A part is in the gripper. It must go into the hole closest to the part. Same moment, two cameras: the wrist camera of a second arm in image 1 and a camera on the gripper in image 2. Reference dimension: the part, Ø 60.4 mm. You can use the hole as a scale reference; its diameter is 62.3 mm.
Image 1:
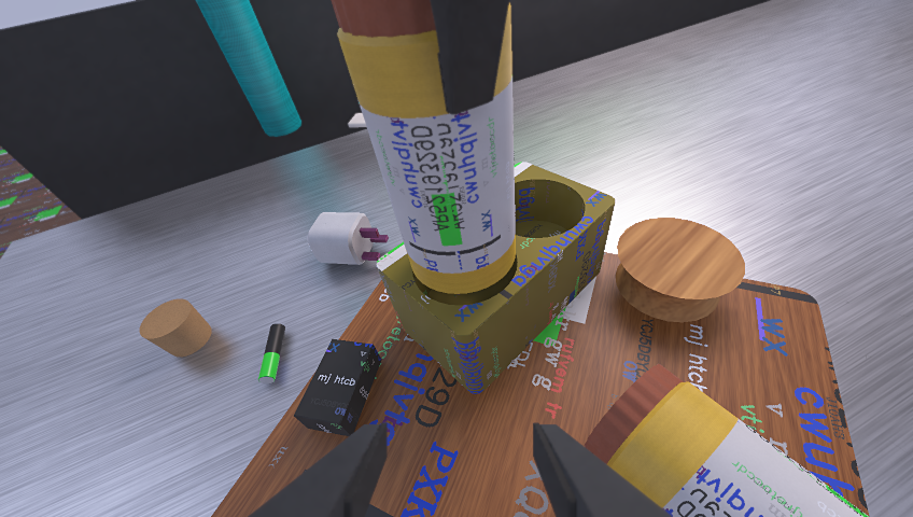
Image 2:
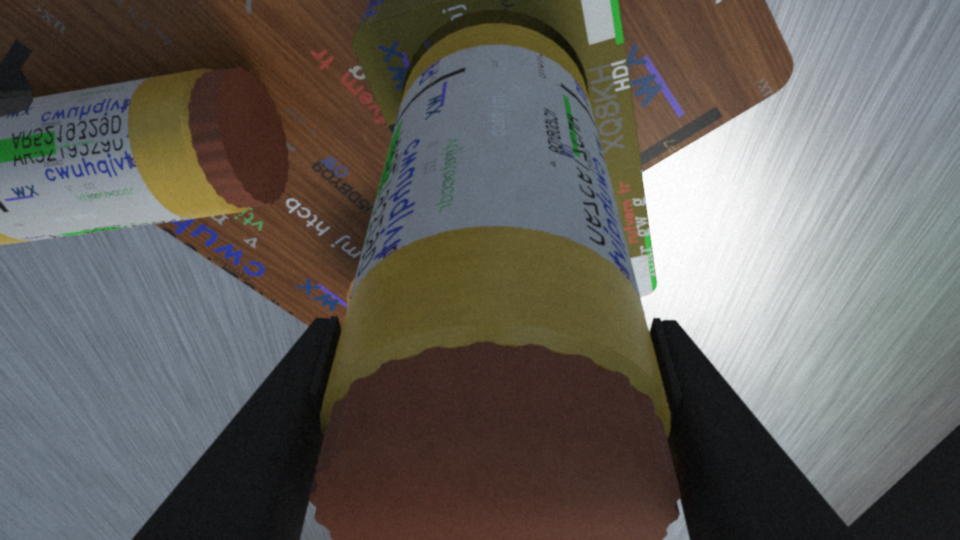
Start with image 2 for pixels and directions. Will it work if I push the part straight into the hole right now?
Yes. It's lined up and straight, so slide it straight in.
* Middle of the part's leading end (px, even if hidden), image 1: [462, 255]
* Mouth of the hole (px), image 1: [464, 262]
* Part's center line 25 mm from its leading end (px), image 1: [457, 221]
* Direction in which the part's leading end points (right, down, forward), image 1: [0.12, 0.69, 0.72]
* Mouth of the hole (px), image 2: [495, 106]
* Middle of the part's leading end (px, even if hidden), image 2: [495, 115]
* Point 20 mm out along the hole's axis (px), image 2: [494, 136]
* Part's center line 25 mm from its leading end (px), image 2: [494, 156]
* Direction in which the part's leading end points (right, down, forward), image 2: [0.02, -0.68, 0.74]
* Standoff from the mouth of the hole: 6.6 mm
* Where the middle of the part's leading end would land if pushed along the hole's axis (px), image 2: [495, 106]
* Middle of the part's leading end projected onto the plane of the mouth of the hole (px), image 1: [464, 262]
